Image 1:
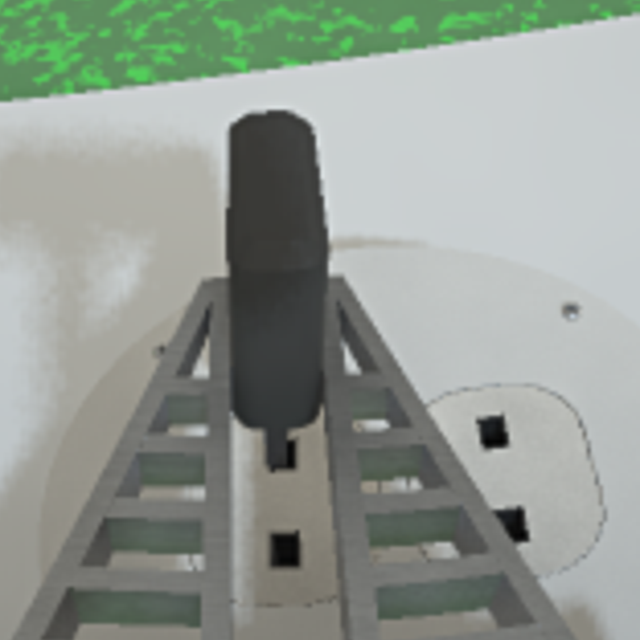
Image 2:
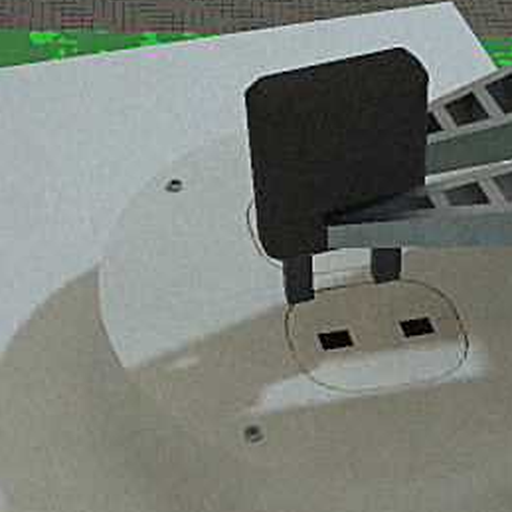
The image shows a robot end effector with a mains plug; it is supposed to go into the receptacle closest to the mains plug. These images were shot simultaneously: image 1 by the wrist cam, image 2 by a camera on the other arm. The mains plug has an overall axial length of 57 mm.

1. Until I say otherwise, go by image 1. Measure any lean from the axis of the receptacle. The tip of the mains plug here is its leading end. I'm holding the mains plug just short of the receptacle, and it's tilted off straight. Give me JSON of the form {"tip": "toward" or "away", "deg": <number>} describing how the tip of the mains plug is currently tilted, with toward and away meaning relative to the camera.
{"tip": "toward", "deg": 5}

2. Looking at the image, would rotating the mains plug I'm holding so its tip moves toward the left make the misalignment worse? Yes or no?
Yes

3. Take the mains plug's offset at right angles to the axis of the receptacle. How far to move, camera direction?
10.8 mm toward the camera.

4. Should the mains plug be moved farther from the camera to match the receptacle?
No

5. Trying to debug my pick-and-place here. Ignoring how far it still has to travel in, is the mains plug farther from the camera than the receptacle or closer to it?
Farther
